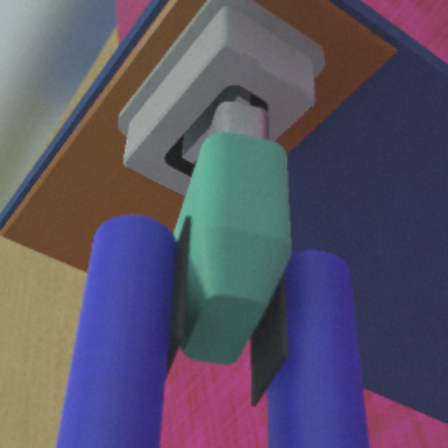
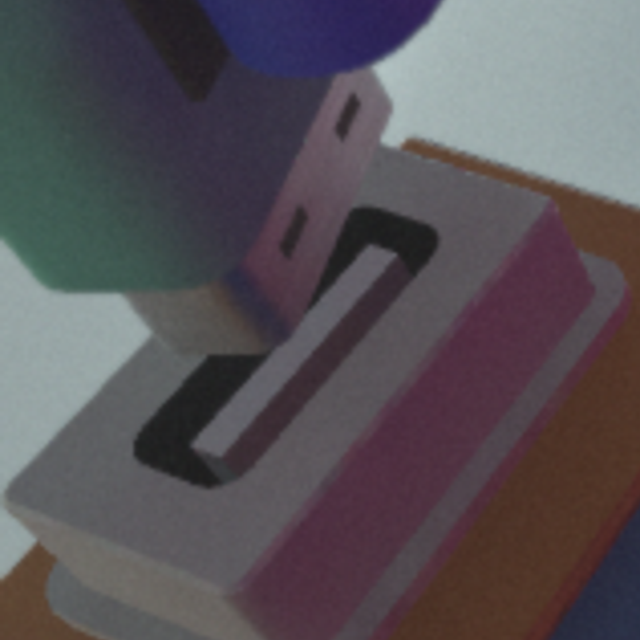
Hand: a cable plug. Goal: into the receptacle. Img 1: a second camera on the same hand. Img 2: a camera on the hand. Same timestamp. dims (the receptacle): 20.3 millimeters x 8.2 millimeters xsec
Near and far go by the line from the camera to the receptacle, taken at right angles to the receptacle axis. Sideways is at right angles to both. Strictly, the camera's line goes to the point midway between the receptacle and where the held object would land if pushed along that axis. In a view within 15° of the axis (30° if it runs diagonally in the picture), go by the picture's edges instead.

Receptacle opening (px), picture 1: (214, 134)
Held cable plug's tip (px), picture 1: (227, 154)
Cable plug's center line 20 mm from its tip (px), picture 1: (224, 256)
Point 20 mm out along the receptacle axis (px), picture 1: (210, 227)
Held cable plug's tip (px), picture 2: (285, 218)
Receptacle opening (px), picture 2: (293, 338)
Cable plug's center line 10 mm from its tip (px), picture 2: (212, 108)
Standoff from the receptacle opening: 7.7 mm
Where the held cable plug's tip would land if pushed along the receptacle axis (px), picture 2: (335, 293)
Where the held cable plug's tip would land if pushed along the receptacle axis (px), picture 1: (228, 121)
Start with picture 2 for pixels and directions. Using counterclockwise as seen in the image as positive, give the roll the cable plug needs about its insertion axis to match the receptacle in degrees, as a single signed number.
-21
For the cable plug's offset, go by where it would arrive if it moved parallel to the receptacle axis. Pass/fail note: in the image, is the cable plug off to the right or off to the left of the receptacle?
Off to the right
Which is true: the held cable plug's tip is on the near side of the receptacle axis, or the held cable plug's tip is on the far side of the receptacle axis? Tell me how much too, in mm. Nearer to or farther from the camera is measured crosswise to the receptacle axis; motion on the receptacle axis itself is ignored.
1.5 mm to the far side
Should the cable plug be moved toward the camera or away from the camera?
toward the camera
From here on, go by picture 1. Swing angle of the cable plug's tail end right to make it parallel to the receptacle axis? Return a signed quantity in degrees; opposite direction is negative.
0
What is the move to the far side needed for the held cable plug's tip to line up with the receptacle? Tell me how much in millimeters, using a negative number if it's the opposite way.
2.9
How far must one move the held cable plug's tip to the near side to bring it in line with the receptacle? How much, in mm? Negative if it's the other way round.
-2.9
